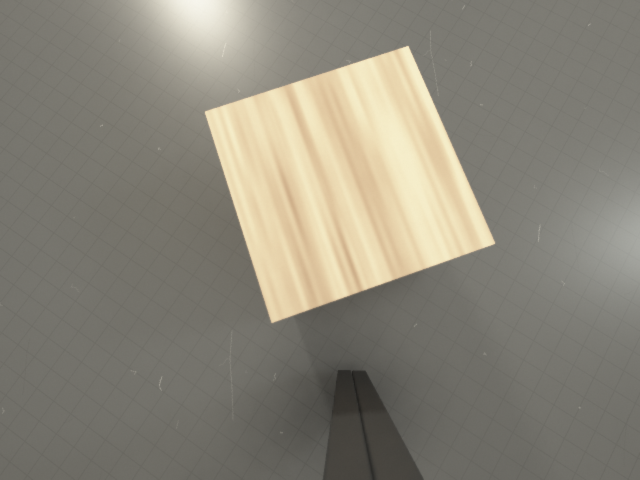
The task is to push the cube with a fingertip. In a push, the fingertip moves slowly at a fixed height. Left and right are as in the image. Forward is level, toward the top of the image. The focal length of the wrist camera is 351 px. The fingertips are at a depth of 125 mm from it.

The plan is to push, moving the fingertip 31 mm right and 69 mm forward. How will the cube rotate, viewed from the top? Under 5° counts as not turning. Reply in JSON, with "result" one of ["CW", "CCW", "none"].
{"result": "CCW"}

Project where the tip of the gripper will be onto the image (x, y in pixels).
(428, 201)
